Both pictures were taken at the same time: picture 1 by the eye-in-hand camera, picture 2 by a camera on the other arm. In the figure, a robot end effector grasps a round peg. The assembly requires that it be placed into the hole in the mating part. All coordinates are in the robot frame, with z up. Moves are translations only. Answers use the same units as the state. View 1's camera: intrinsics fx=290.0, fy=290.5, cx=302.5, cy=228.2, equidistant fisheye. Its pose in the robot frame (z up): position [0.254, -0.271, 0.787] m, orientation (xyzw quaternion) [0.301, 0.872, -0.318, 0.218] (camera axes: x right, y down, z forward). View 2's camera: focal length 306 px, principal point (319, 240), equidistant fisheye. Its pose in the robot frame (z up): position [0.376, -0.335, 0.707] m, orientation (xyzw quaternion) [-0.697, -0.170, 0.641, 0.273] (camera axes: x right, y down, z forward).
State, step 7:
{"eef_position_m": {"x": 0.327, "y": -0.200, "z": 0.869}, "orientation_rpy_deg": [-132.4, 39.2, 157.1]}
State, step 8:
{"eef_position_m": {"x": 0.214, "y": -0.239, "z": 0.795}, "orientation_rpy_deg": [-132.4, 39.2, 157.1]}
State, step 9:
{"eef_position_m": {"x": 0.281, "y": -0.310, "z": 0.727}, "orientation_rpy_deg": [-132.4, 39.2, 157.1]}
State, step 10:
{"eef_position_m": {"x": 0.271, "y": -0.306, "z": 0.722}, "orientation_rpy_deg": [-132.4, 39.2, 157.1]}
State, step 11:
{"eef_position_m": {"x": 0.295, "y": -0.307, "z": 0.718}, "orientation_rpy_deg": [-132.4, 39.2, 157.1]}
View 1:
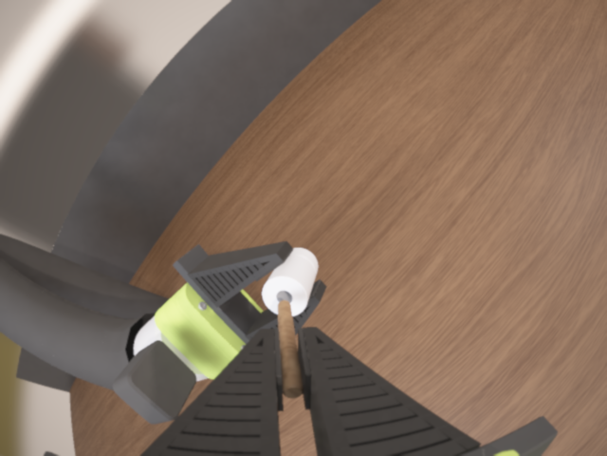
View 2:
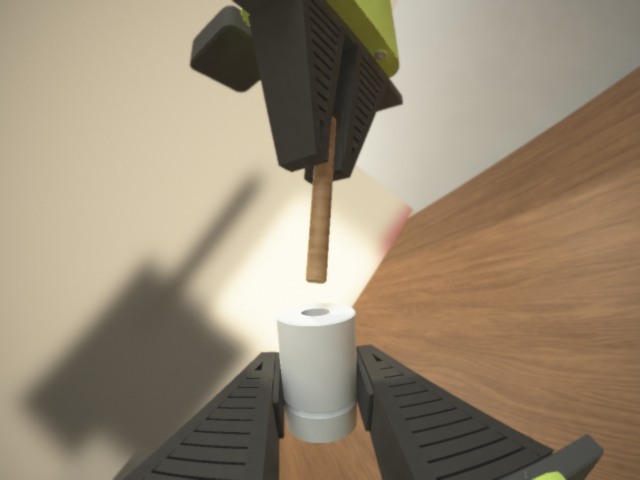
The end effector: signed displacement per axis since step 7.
{"x": -0.032, "y": -0.107, "z": -0.151}

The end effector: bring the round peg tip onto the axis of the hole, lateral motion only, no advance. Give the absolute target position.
{"x": 0.297, "y": -0.308, "z": 0.718}
